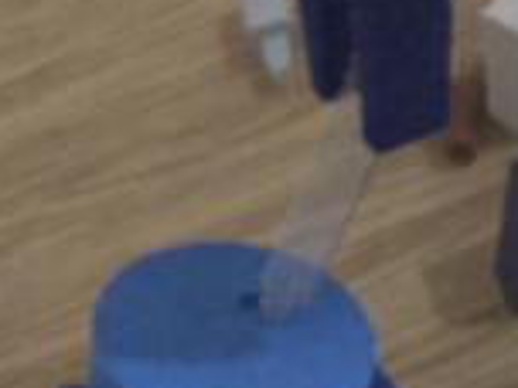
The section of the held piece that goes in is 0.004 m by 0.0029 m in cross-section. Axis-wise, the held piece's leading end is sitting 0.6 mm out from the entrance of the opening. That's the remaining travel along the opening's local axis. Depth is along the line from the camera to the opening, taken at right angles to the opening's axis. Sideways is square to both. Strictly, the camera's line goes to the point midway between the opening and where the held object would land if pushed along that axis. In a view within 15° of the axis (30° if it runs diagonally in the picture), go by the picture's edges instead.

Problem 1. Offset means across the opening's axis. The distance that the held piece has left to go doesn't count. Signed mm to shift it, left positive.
3.1 mm
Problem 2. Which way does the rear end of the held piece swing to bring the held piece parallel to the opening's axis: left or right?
Left
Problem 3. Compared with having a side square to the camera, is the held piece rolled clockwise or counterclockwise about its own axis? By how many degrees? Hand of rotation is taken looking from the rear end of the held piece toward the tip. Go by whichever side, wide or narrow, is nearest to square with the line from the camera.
Unclear from this view: probably between 1° clockwise and 43° counterclockwise. I'd look again from closer, or from another side.
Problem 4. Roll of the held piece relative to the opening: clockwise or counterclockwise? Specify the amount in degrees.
Hard to tell from this view: probably between 59° clockwise and 16° clockwise. A closer look or another angle would help.
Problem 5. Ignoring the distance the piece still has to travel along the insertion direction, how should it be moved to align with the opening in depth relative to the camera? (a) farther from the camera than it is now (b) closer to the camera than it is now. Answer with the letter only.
a
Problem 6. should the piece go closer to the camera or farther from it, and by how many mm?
farther from the camera, 2.6 mm
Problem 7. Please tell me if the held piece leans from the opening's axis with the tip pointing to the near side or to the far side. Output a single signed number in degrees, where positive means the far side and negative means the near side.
6
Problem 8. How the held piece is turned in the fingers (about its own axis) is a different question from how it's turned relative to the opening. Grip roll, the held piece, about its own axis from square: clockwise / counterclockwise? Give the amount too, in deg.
Can't tell exactly from this view: probably between 69° clockwise and 25° clockwise. I'd look again from closer, or from another side.
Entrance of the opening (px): [253, 300]
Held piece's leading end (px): [273, 313]
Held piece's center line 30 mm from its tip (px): [353, 138]
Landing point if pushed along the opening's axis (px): [272, 316]
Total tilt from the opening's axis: 11°
